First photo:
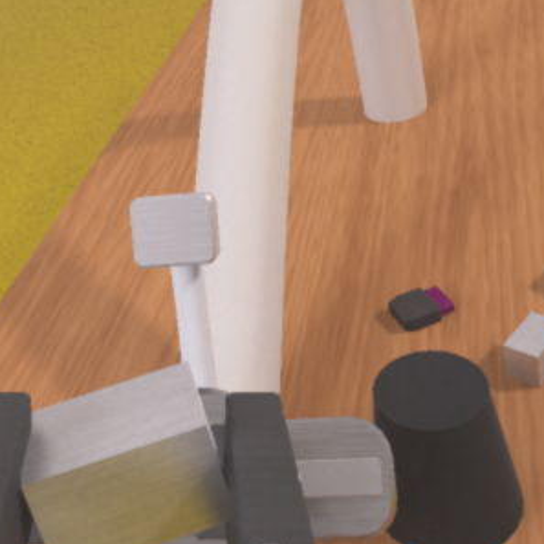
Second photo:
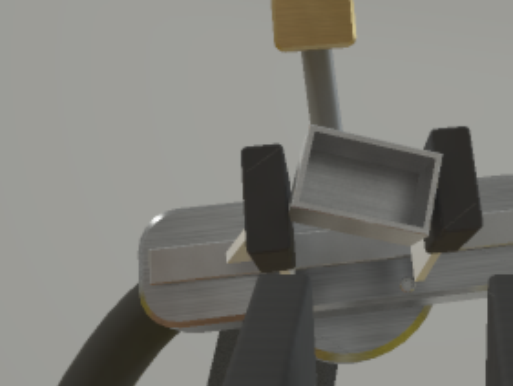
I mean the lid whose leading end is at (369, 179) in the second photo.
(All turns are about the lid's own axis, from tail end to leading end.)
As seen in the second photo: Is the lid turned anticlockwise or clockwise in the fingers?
clockwise
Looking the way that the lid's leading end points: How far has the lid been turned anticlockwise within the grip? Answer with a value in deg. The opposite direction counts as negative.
17.1
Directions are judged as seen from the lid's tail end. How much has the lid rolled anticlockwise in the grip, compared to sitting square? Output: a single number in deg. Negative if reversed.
17.1
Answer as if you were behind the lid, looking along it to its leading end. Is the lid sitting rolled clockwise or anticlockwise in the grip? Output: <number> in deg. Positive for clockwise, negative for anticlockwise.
-17.1
